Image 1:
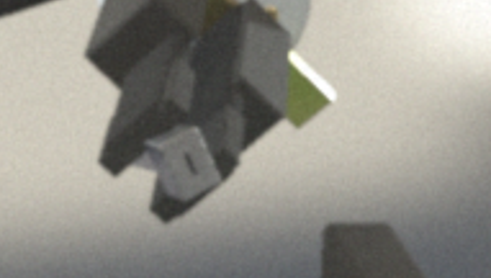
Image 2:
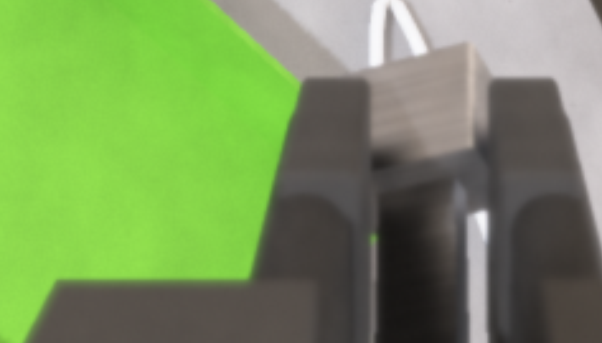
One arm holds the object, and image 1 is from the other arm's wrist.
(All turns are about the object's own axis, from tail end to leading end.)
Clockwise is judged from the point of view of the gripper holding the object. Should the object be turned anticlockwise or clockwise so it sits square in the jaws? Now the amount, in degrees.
clockwise, 22 degrees
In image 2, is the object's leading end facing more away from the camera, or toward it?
away
